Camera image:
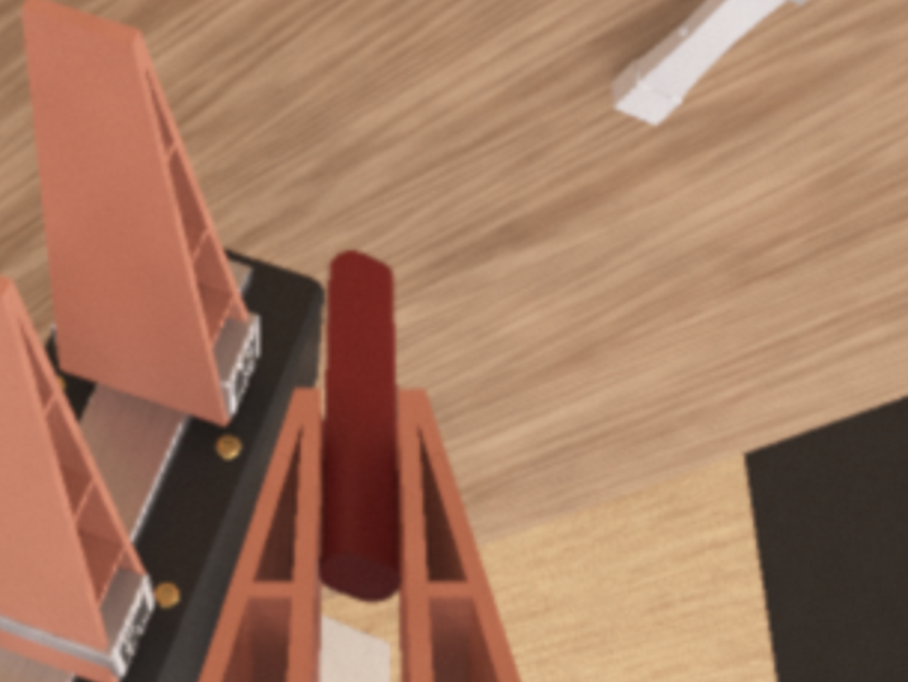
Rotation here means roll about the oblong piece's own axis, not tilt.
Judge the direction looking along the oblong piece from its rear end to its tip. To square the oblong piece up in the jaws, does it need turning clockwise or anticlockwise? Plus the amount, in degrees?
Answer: 30° anticlockwise
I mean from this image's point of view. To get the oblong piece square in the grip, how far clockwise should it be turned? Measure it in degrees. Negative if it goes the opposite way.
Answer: -30
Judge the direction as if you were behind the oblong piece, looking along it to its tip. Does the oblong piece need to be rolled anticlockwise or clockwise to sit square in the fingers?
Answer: anticlockwise
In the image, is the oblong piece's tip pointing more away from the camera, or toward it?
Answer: away
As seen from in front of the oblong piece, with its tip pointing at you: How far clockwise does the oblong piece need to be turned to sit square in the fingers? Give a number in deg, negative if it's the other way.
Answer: +30
